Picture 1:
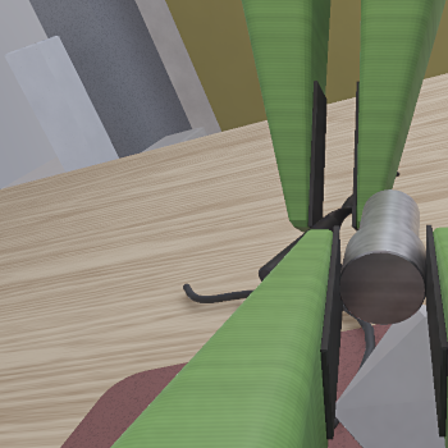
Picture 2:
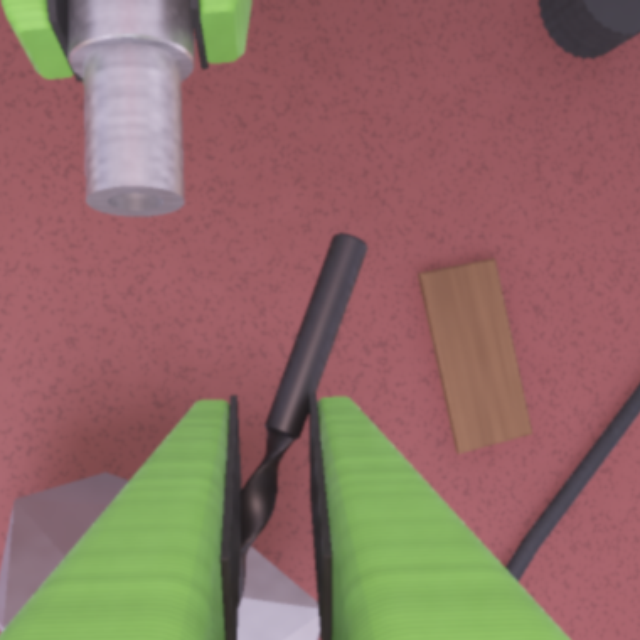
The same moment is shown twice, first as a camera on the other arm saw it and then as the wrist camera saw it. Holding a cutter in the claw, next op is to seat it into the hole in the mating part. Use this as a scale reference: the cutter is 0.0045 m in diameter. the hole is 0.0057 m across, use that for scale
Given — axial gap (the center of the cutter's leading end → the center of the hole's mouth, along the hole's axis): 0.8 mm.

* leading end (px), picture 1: x=266, y=278
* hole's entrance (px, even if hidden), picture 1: x=391, y=215
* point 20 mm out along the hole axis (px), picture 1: x=396, y=170
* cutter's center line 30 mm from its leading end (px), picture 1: x=343, y=214
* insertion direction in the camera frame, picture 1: [-0.05, 0.48, -0.87]
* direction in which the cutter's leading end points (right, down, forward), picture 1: [-0.42, 0.43, -0.80]
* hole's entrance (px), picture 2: x=135, y=202
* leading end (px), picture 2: x=351, y=239
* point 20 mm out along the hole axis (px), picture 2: x=140, y=392
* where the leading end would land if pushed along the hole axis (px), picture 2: x=351, y=232
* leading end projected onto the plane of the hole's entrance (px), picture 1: x=266, y=280
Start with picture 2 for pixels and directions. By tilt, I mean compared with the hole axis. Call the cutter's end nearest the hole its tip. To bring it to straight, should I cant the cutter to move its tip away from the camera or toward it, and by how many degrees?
Tip away from the camera, 2°
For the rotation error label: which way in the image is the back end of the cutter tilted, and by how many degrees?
Left, 22°
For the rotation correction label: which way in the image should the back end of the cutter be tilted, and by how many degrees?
Right, 22°
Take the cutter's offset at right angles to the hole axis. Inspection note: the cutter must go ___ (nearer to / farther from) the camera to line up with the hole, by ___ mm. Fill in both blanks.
Nearer to, 13.4 mm
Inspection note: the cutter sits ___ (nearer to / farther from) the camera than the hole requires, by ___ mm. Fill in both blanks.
Farther from, 13.4 mm
